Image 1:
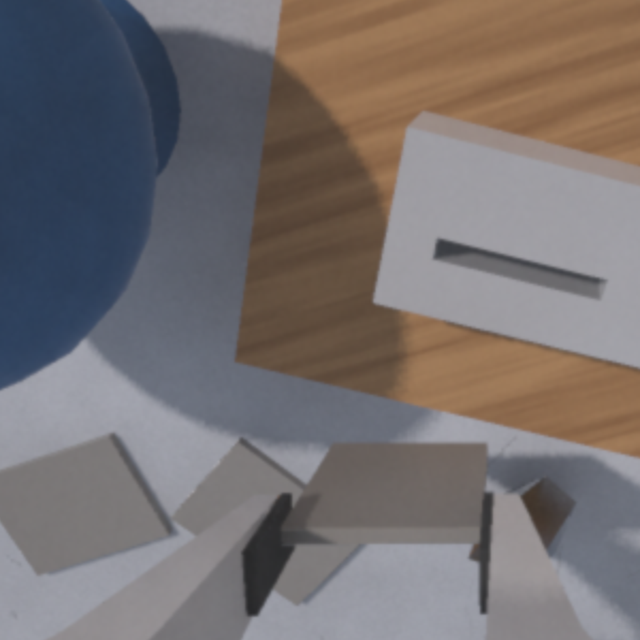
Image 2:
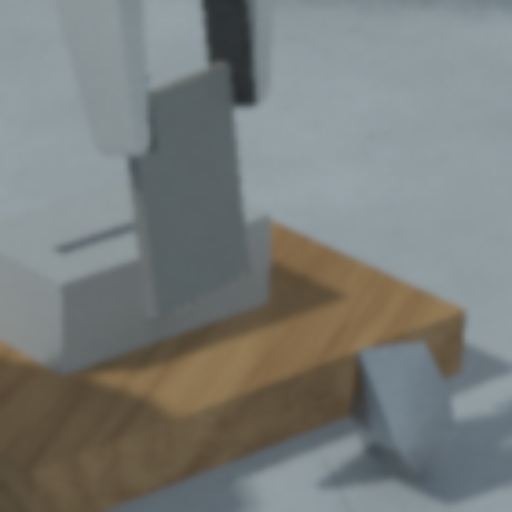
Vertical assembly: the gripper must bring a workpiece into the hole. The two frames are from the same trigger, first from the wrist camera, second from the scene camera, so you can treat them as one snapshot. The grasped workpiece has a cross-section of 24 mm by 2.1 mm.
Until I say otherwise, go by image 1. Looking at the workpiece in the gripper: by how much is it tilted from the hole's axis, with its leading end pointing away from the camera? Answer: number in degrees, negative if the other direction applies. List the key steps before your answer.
If it were straight, the workpiece would be seen about 31° from end-on
It's seen about 20° from end-on
Its rear end leans 31 - 20 = 11° nearer to the camera, so its leading end points further from the camera
Final answer: 11
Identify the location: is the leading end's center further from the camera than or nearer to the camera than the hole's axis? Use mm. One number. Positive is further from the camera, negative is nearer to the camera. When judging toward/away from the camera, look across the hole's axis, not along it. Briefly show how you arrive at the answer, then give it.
Image 1: leading end at (410, 448), hole at (519, 269)
Image 2: leading end at (199, 296), hole at (118, 231)
Let g be the gap along the axis, d the offset away from image 1's camera, and s the offset to the right in image 1
s ≈ -9.9 mm
In image 1 it looks 29.4 mm out along the axis: 0.31 g + 0.94 d + 0.12 s = 29.4
In image 2 it looks -9.7 mm out along the axis: 0.92 g - 0.3 d + 0.24 s = -9.7
Solving: g = 2.4 mm, d = 31.8 mm
Final answer: 31.8
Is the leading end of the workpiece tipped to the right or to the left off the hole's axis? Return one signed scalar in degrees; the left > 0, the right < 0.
0
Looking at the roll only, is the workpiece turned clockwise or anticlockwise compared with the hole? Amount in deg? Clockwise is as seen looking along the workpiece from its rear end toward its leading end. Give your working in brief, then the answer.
Across its leading end, its midline runs from (333, 449) to (488, 448)
Matched to the hole, that would run from (334, 430) to (485, 466)
So it's rolled about 14° anticlockwise
Final answer: Anticlockwise, 14°
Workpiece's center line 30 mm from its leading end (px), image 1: (383, 529)
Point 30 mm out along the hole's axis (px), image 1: (510, 352)
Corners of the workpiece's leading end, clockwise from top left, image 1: (332, 442), (487, 441), (488, 454), (333, 455)
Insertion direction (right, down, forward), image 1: [0.04, -0.39, 0.92]
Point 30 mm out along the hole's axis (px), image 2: (118, 46)
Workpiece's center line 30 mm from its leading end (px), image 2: (177, 95)
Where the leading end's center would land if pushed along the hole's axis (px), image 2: (199, 311)
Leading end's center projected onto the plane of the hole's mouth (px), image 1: (412, 441)
